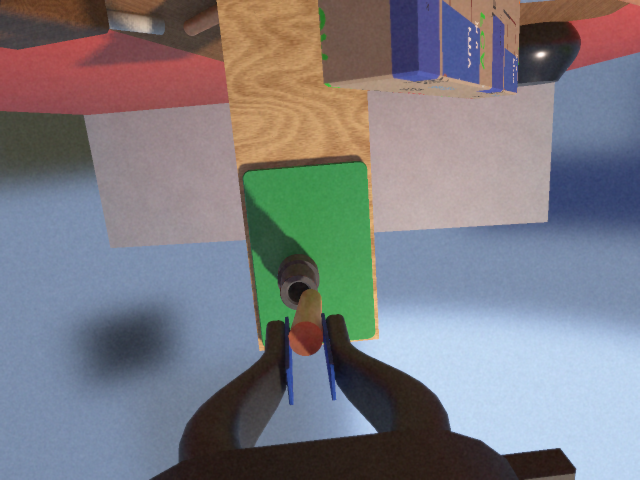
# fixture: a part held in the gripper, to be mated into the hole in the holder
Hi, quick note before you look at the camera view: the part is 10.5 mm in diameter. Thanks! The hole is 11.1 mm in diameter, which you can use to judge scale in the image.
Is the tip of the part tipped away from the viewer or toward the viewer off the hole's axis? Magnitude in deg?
Away, 13 degrees
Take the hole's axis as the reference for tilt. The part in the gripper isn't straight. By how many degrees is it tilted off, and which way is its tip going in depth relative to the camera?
13°, tip away from the camera
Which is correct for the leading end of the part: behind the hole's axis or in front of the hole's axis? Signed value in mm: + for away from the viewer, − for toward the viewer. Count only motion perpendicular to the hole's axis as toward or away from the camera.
+0.3
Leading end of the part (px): x=310, y=299
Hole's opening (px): x=299, y=292
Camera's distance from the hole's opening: 22.3 cm
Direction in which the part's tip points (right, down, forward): [0.00, -0.01, 1.00]
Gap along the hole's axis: 9.7 mm
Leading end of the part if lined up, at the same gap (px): x=299, y=300
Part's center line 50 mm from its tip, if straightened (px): x=315, y=349
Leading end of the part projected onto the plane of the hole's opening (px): x=310, y=292
